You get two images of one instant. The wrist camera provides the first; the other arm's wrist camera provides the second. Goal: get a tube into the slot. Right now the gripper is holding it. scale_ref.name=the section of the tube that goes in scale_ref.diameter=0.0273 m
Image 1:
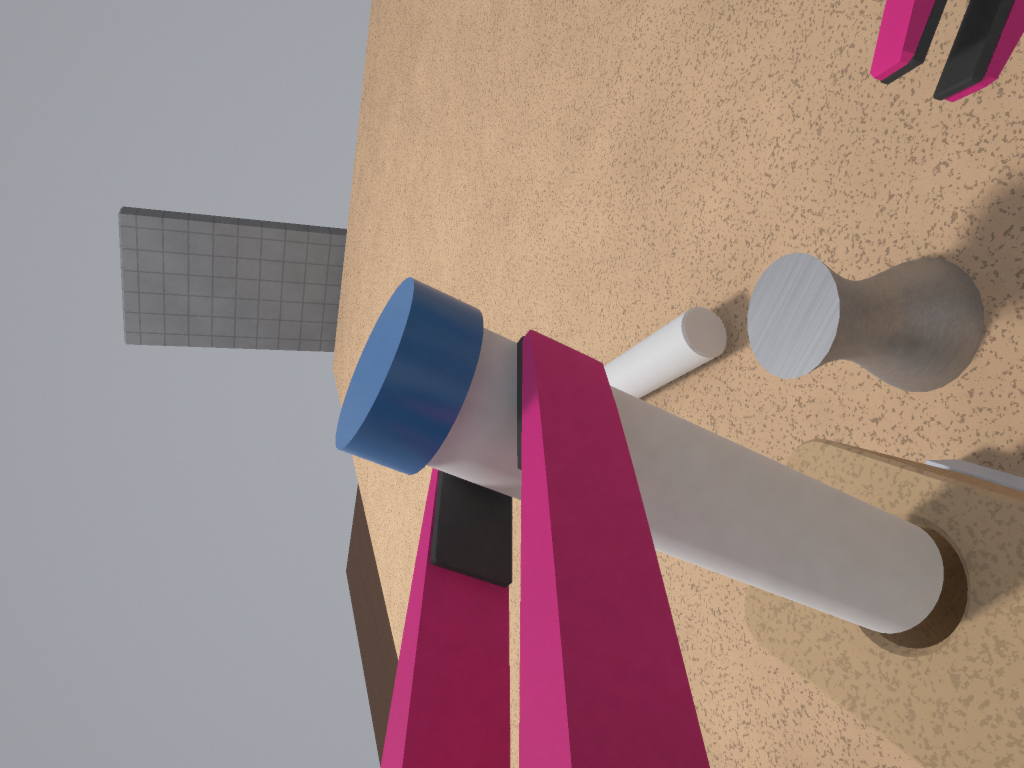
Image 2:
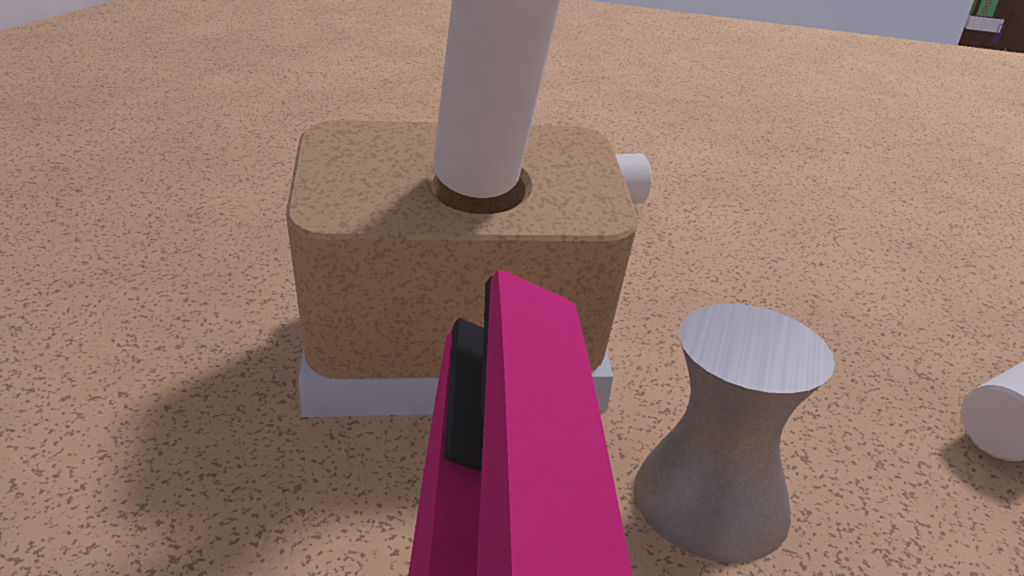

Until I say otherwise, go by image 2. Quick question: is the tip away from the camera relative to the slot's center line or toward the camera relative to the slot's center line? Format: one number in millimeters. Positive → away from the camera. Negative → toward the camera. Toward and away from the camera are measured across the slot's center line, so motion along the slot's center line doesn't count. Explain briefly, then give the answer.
Image 2: tip at [476, 168], slot at [479, 181]
Image 1: tip at [892, 576], slot at [902, 583]
Let g be the gap along the axis, d the offset away from image 2's camera, and s the offset to the right in image 2
s ≈ -1.2 mm
In image 2 it looks 3.9 mm out along the axis: 0.82 g + 0.57 d = 3.9
In image 1 it looks -1.2 mm across the axis (down is positive): 0.92 d - 0.39 s = -1.2
Solving: g = 6.0 mm, d = -1.8 mm
Final answer: -1.8
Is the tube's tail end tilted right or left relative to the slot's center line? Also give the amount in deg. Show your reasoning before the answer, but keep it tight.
Tip at [476, 168]
50 mm back along its center line: [500, 29]
If it were straight, that would be at [487, 12]
The difference has a component of 14.7 px right
At about 3.76 px/mm, that's 14.7 / 3.76 = 3.9 mm
Its tail end leans asin(3.9 / 50) = 4° that way, so its tip points left
Final answer: Right, 4°
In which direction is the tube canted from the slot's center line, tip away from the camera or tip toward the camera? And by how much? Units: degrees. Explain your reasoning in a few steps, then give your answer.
Tip at [476, 168]
50 mm back along its center line: [500, 29]
If it were straight, that would be at [487, 12]
The difference has a component of 12.2 px toward the camera
At about 1.59 px/mm, that's 12.2 / 1.59 = 7.7 mm
Its tail end leans asin(7.7 / 50) = 9° that way, so its tip points away from the camera
Final answer: Away, 9°
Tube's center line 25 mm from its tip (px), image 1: [818, 546]
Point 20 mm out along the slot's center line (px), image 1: [844, 574]
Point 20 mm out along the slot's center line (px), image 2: [483, 126]
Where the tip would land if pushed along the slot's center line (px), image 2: [475, 184]
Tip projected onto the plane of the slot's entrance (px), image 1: [908, 579]
